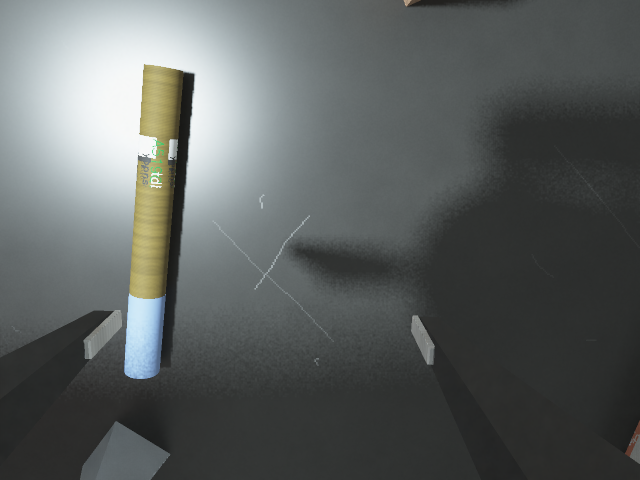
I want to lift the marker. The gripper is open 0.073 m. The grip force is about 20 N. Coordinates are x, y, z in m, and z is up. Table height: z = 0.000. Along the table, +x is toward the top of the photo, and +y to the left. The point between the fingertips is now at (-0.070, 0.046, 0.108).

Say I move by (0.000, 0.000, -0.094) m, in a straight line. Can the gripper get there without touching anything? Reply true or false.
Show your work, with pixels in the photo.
Path of the gripper's tip: (267, 320) to (286, 236)
Height above the table: 0.108 m to 0.014 m
Nothing is in the way.
Answer: true

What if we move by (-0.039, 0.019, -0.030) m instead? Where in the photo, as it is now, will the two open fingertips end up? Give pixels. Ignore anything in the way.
(108, 395) and (330, 398)

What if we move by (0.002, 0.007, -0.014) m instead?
(116, 291) and (377, 296)
